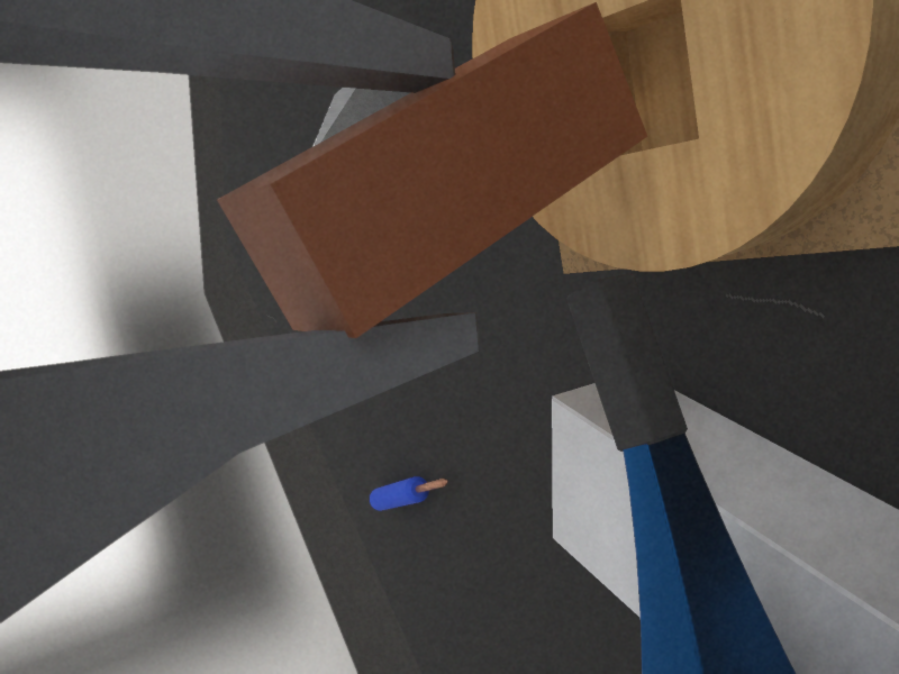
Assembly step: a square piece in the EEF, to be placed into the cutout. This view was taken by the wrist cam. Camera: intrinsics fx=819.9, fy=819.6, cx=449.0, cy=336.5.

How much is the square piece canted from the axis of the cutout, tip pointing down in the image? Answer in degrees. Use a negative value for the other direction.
-21
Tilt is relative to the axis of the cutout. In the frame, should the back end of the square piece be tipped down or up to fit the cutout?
up
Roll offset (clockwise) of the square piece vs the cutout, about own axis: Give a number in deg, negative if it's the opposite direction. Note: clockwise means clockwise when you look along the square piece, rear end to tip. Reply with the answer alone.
0
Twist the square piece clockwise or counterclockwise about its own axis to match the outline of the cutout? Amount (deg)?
0 degrees
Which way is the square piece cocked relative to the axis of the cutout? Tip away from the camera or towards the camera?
towards
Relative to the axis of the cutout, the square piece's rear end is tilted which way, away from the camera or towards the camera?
away
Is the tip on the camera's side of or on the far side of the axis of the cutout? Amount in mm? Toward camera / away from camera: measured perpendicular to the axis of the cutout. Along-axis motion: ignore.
1.2 mm to the far side
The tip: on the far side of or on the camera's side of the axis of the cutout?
far side
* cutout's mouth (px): [629, 82]
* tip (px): [575, 85]
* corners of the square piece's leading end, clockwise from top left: [509, 38], [596, 1], [647, 136], [558, 154]
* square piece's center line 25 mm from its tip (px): [461, 155]
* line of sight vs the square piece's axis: 49 degrees
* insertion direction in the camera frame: [0.74, -0.23, 0.63]
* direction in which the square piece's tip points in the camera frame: [0.73, -0.54, 0.42]
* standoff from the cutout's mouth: 12.4 mm
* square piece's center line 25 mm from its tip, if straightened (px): [460, 91]
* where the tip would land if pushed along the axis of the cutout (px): [623, 82]
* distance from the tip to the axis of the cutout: 1.2 mm
